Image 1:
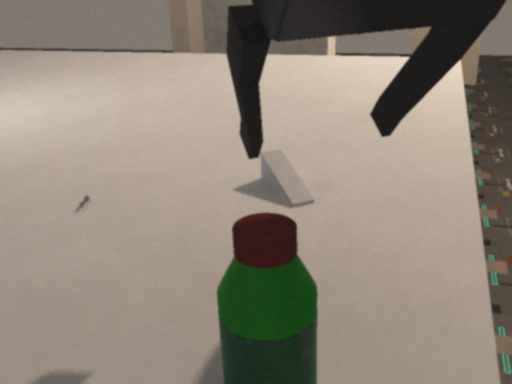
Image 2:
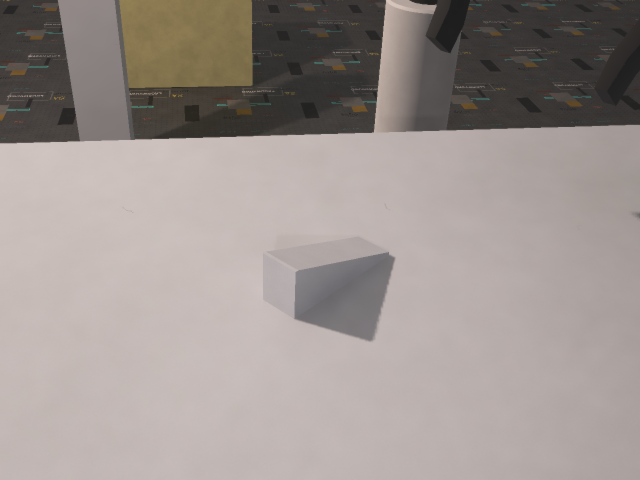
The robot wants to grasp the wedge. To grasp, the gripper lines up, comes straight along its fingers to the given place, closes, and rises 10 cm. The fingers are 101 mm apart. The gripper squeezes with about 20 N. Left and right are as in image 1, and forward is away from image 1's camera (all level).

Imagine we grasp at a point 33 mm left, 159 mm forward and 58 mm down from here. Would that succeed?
No
